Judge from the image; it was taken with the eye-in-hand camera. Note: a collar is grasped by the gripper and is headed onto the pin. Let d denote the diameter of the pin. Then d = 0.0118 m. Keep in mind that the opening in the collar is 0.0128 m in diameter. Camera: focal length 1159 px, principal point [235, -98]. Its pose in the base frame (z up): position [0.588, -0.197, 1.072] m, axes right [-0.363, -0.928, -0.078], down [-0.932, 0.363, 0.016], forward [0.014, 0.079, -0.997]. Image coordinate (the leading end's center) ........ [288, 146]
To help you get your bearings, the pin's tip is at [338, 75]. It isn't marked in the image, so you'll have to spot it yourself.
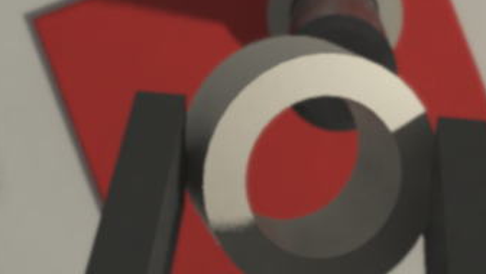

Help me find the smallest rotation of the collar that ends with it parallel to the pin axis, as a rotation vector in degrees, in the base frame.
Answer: [-16, 7, 0]
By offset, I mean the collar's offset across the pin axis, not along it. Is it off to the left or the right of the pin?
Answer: left
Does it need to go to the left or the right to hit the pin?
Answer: right
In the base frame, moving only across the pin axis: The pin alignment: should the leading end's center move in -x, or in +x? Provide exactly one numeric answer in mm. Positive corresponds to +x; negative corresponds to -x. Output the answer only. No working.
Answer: 2.1
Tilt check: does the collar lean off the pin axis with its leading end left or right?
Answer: Left
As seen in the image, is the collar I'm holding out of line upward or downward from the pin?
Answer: downward
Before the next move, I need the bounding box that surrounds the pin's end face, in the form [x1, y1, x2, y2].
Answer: [291, 28, 385, 121]
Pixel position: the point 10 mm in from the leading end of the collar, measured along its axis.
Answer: [322, 175]
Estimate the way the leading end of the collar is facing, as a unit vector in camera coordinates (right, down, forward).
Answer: [-0.23, -0.02, 0.97]
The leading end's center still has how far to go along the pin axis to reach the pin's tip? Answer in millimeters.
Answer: Unclear when looking along the axis: probably 6 to 18 mm. A side view would settle it.
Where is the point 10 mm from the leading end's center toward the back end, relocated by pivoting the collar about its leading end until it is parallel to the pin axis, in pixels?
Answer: [284, 174]
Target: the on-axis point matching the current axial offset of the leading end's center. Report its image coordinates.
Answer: [339, 101]
